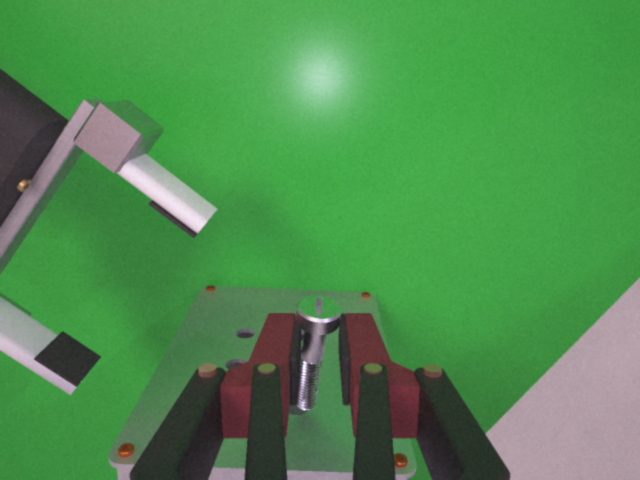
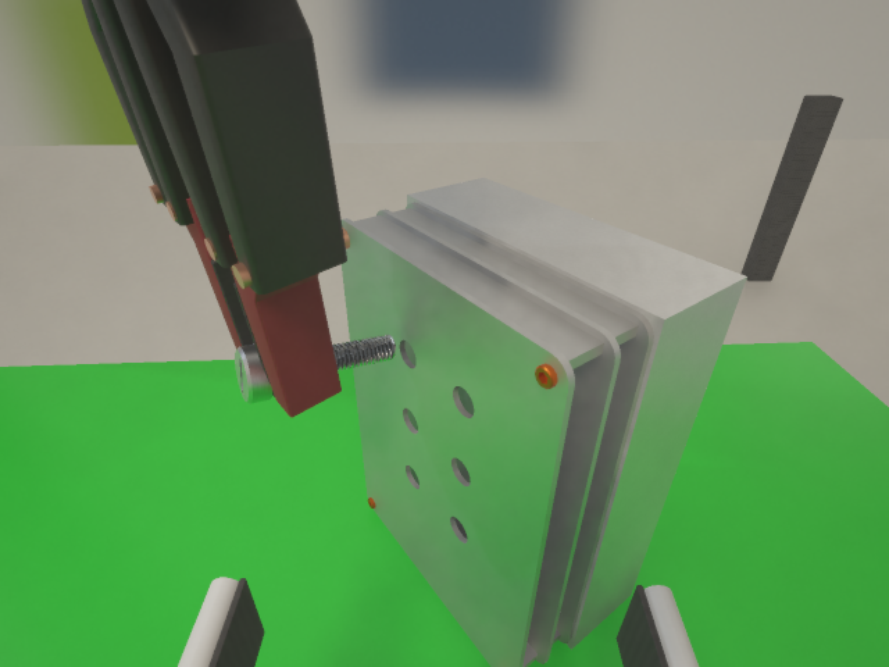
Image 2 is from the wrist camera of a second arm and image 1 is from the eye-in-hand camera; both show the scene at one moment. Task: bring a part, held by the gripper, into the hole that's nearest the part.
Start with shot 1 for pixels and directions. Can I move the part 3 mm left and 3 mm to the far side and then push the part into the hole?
No. Swing the part's tail end 4° left and 8° to the far side, pivoting on its leading end. Then make that move, and slide it straight in.
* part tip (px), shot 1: (305, 402)
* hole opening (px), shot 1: (296, 407)
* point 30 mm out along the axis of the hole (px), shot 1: (299, 336)
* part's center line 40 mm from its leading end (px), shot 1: (317, 314)
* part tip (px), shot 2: (390, 346)
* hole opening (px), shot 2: (407, 354)
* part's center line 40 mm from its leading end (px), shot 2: (254, 373)
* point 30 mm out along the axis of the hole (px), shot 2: (316, 391)
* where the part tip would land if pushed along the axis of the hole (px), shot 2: (401, 342)
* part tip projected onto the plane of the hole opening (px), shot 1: (304, 411)
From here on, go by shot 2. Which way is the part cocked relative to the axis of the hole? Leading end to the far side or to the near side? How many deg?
far side, 2°
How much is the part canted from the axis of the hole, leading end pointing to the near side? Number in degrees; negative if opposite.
-2
